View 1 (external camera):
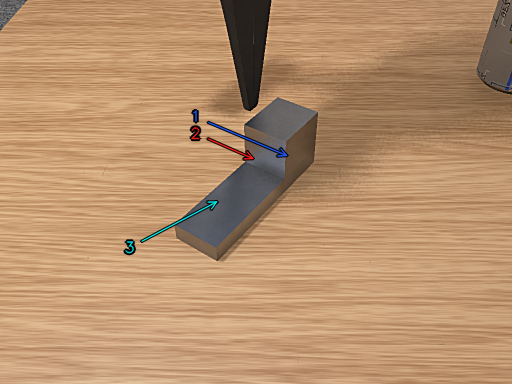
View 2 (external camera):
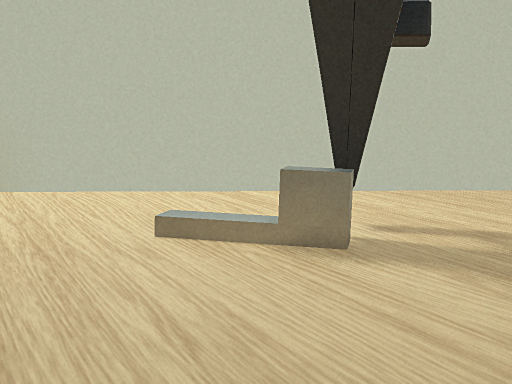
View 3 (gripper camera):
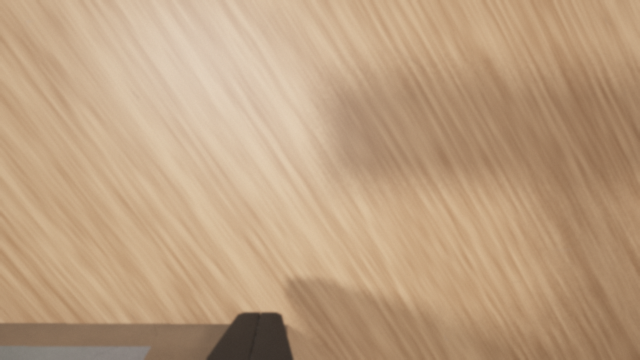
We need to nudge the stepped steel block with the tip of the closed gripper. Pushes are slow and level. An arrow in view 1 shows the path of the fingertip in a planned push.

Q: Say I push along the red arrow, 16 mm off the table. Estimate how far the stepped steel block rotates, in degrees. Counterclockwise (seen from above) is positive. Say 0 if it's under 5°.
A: 0
